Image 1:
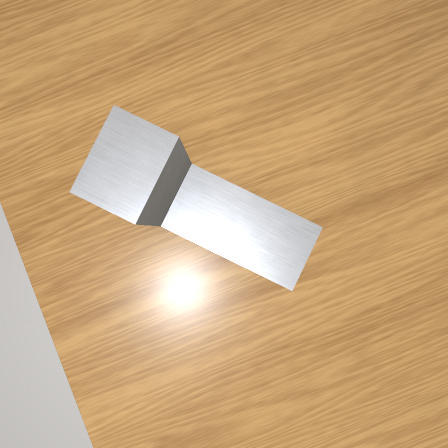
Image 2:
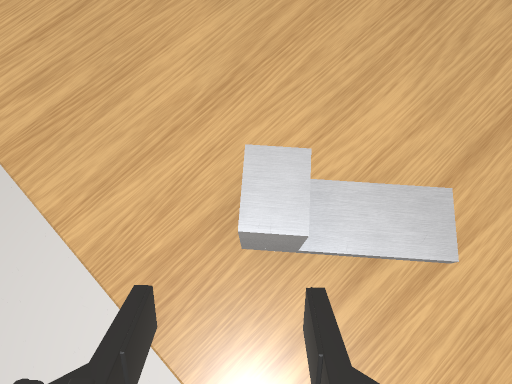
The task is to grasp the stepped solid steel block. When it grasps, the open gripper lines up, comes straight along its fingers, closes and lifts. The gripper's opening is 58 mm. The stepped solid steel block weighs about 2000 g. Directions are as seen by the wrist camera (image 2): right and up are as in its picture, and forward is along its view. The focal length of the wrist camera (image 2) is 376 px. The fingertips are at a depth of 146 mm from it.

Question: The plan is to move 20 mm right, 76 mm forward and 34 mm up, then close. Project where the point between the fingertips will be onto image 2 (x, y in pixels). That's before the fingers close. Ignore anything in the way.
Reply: (272, 210)

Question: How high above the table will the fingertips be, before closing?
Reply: 79 mm

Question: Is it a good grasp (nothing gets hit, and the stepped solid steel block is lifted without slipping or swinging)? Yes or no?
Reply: No

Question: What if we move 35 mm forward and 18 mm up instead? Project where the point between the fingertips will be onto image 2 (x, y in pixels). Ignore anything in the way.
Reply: (234, 248)

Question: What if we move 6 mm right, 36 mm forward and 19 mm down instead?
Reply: (247, 323)
